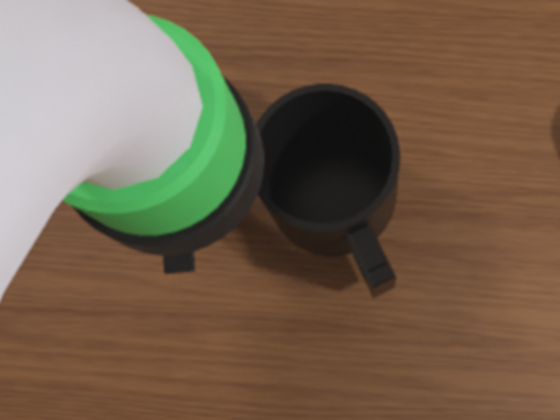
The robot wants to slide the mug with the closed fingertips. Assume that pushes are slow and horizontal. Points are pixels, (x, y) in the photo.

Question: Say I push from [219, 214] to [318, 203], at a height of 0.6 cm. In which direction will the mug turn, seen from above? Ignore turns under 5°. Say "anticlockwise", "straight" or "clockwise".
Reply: straight
